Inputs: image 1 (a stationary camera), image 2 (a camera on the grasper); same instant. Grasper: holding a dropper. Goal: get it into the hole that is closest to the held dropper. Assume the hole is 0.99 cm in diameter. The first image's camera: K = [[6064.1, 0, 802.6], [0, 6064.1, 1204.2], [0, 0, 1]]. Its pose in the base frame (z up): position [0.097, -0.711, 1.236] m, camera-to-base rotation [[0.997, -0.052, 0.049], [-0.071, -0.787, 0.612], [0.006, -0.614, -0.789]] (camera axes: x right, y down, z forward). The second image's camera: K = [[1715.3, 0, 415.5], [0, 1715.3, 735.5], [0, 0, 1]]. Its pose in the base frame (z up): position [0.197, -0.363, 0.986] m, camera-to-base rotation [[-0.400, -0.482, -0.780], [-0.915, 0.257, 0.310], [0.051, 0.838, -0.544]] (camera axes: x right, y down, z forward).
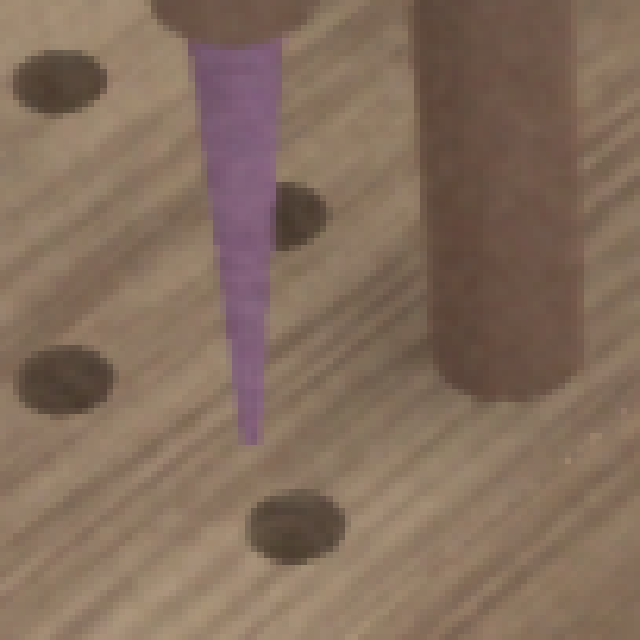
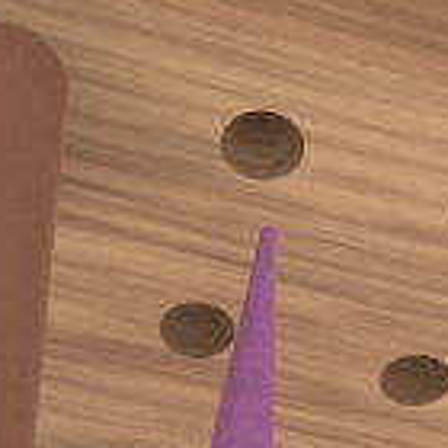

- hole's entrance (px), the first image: (295, 526)
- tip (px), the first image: (250, 440)
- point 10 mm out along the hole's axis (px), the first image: (288, 452)
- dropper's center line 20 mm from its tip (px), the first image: (244, 273)
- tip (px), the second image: (268, 232)
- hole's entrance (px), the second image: (262, 146)
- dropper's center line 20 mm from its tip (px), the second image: (253, 355)
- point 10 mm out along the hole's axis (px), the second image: (262, 203)
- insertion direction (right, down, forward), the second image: [-0.05, -0.84, 0.54]
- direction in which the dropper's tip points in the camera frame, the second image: [0.04, -0.84, 0.55]
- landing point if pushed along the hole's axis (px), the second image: (268, 171)
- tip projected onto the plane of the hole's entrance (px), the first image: (258, 520)
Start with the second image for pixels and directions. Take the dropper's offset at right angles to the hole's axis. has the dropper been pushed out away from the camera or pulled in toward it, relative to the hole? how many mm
pushed out away from the camera, 3.6 mm
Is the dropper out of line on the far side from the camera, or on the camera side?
On the far side from the camera, 3.6 mm.
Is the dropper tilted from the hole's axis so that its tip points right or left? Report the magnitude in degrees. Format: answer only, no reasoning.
5° right
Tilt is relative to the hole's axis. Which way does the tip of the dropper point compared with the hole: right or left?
Right
